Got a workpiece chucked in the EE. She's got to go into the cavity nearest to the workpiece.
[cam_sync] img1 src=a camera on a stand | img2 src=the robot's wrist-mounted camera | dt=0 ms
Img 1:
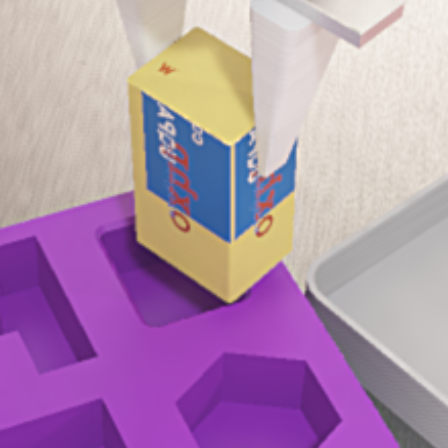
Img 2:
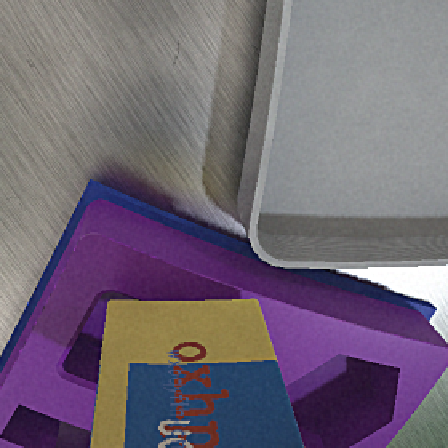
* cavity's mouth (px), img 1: (172, 262)
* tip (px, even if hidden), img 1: (214, 244)
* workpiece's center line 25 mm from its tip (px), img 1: (214, 194)
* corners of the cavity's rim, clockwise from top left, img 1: (97, 230), (193, 202), (249, 294), (149, 325)
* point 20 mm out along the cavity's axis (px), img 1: (173, 221)
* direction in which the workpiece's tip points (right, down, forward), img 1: [0.02, 0.59, 0.81]
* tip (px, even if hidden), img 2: (181, 343)
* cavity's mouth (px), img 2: (150, 360)
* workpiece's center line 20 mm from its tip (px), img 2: (184, 384)
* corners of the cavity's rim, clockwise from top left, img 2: (105, 291), (244, 341), (190, 417), (58, 372)
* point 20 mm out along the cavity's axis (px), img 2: (150, 398)
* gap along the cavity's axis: 6 mm
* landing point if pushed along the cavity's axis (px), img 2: (180, 331)
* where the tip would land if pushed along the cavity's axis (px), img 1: (213, 257)
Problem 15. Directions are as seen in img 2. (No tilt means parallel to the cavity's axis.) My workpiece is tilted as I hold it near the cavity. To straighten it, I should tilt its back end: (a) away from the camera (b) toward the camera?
b
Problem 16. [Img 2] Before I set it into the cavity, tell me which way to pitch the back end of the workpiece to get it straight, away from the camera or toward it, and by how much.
Toward the camera by 3°
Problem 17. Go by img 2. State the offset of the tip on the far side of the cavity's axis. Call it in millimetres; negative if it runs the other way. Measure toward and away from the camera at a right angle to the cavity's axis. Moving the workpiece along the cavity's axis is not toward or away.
-11
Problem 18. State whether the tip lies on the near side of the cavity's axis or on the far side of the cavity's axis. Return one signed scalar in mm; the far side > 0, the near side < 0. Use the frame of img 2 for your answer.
-11
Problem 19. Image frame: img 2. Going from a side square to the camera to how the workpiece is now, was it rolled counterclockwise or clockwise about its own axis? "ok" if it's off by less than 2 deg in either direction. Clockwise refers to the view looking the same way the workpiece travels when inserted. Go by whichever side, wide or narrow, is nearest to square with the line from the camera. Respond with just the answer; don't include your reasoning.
clockwise
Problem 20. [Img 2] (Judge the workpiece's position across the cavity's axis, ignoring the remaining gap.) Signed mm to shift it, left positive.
10 mm
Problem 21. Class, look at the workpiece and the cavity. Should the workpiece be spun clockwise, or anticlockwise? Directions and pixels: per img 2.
clockwise
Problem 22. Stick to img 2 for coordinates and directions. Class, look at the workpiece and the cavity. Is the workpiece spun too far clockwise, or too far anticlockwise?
anticlockwise
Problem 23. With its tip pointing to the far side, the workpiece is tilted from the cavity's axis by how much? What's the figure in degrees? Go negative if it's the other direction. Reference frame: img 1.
2
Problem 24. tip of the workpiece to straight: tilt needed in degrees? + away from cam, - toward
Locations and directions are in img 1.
-2°
